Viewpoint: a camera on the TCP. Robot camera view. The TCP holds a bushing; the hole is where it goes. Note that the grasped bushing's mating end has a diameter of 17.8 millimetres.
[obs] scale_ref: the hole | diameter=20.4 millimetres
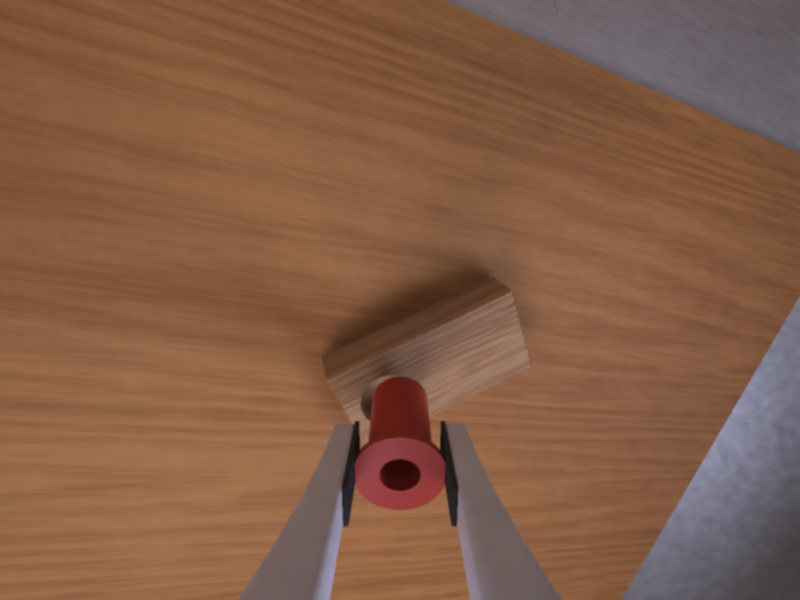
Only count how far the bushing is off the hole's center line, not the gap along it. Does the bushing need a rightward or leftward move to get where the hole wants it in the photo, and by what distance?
Leftward, 3.1 mm
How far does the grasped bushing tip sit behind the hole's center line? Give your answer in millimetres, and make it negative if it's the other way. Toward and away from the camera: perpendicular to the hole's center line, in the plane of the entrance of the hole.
-4.6
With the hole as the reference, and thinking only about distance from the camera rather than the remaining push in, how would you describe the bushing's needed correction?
Further from the camera
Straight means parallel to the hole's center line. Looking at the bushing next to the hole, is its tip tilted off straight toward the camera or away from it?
Its tip is tilted off away from the camera.
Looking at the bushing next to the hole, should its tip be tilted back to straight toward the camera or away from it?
Its tip should be tilted back toward the camera.
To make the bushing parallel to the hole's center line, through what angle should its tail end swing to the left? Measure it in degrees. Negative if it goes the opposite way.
-15
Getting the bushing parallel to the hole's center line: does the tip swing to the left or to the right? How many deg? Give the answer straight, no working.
15° left
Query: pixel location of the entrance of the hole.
[389, 400]
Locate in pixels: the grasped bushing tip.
[400, 400]
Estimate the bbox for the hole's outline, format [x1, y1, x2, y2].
[360, 374, 417, 424]
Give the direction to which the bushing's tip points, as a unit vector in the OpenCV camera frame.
[0.00, -0.38, 0.92]
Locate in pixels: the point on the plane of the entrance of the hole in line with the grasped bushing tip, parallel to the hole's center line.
[393, 386]
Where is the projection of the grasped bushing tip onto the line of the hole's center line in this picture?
[396, 414]
